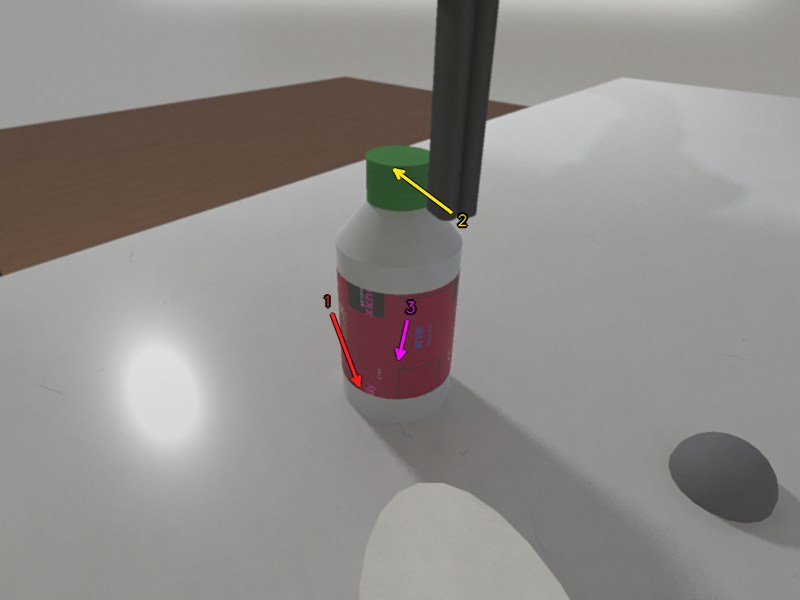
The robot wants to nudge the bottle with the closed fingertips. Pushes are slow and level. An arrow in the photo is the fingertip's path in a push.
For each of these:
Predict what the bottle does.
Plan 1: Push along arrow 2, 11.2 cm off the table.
It starts to tip over.
